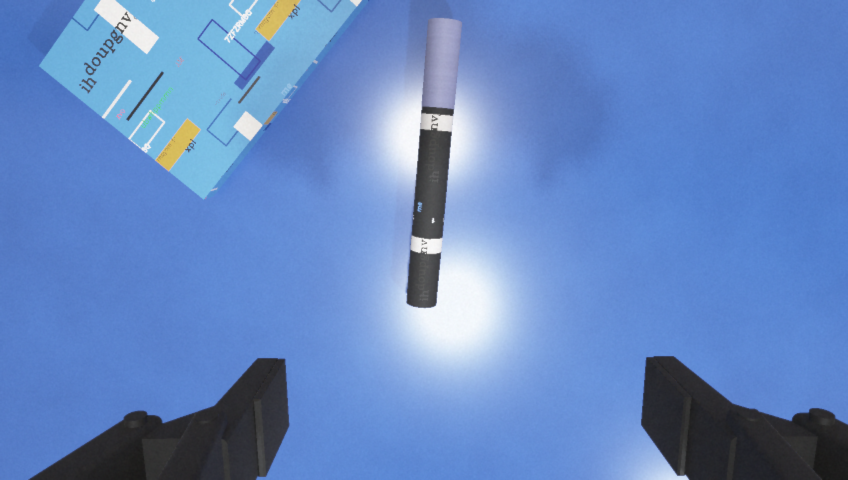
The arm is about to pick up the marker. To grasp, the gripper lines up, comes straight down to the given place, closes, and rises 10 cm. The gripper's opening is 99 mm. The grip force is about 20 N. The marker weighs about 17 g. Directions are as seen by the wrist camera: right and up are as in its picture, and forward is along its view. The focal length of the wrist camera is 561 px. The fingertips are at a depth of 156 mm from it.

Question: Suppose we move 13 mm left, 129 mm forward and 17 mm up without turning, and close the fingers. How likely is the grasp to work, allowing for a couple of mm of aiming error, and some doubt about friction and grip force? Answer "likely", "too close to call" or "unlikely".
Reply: unlikely
